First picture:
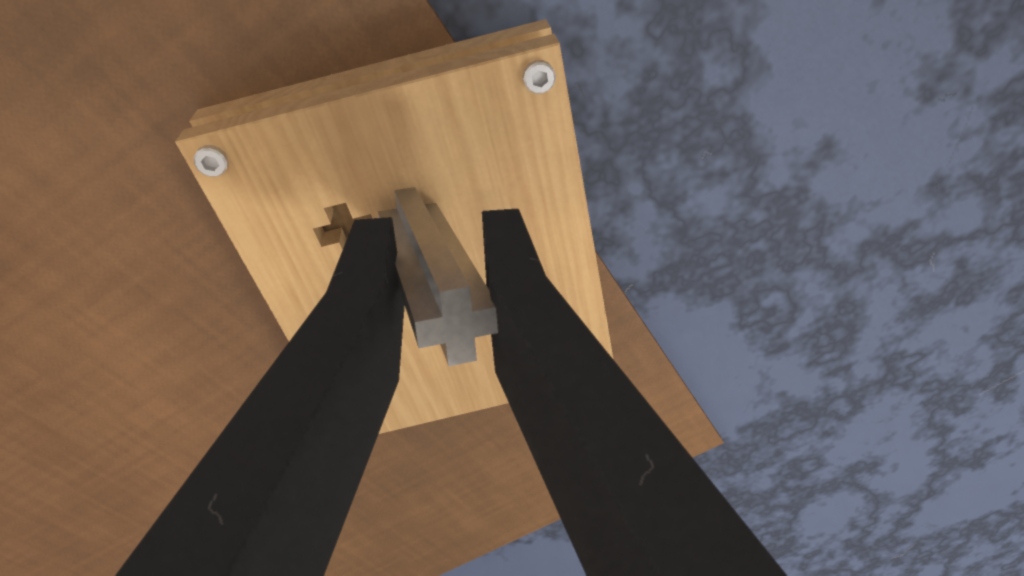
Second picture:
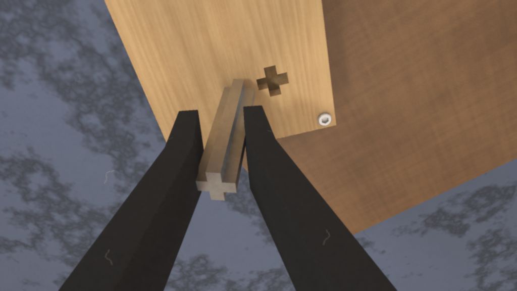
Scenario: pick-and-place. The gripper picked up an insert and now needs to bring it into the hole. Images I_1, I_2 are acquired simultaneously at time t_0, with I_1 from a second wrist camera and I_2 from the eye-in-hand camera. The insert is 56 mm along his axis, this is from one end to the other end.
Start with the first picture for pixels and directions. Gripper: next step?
Tilt the insert's tail end 7 degrees to the left and 13 degrees away from the viewer, pivoting on its tip. Roll it 11 degrees anticlockwise, as seen from its tail end. Shift the insert 13.8 mm to the left and 6.7 mm away from the viewer. Then guide it straight in.

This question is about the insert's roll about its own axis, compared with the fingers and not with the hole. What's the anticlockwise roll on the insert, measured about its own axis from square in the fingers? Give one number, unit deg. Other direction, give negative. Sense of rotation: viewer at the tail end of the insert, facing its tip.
1

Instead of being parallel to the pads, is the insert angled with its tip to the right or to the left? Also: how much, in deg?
Left, 11 degrees
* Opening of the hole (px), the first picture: [345, 230]
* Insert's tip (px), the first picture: [408, 216]
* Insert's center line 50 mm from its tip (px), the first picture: [451, 312]
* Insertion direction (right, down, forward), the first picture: [-0.11, -0.59, 0.80]
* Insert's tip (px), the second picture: [239, 92]
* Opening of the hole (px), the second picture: [272, 81]
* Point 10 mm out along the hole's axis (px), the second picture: [275, 89]
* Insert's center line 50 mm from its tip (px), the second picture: [218, 174]
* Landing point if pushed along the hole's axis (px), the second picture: [239, 90]
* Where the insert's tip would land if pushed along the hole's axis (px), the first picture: [408, 212]
